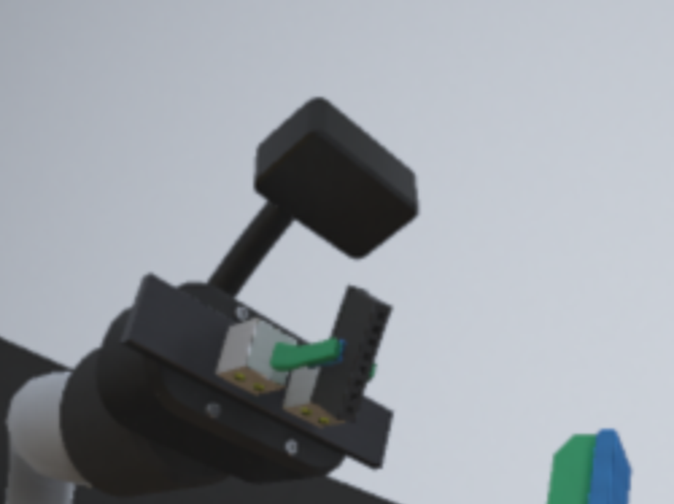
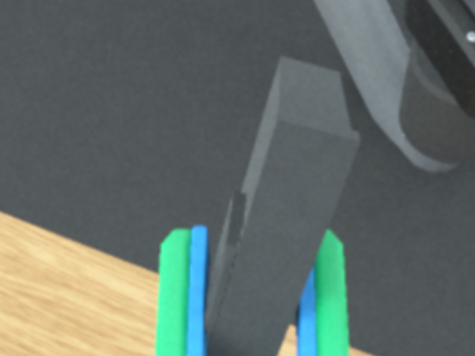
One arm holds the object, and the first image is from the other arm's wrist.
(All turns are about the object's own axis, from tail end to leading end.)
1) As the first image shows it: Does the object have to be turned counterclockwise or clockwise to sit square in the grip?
Clockwise

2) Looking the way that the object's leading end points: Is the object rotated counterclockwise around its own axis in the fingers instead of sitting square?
No
